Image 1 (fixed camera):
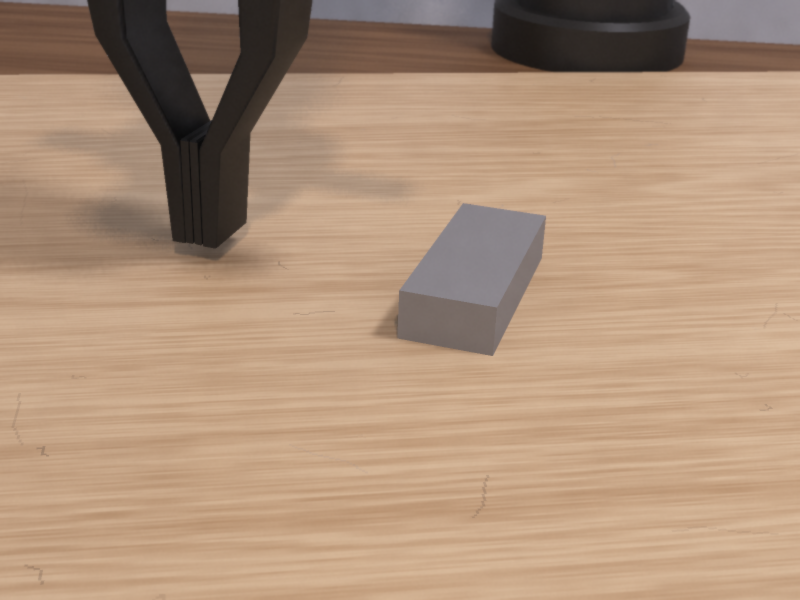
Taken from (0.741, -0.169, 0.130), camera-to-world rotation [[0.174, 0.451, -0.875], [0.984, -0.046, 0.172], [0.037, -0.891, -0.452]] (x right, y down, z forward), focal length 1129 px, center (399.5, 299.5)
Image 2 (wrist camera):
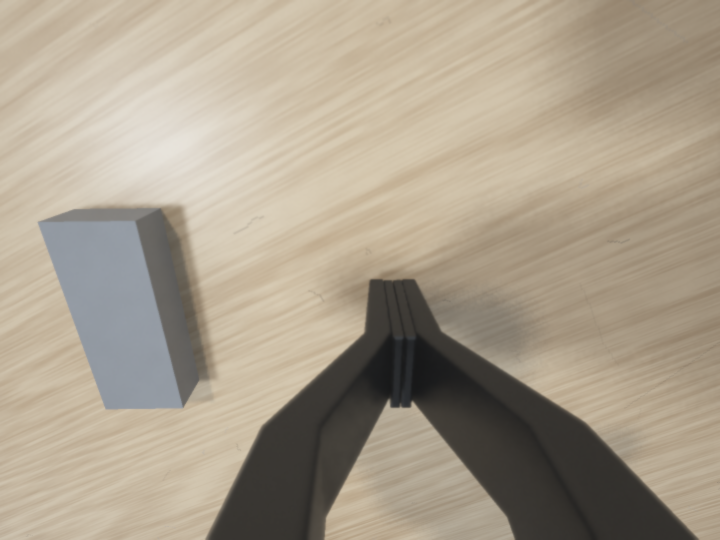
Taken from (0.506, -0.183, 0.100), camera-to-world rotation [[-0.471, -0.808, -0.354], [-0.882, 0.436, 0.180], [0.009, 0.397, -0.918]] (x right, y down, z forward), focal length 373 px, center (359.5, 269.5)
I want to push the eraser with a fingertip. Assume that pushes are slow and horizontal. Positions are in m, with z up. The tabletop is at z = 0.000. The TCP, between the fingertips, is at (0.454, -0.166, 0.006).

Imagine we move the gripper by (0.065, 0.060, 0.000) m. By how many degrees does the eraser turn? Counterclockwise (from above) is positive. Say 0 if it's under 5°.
40
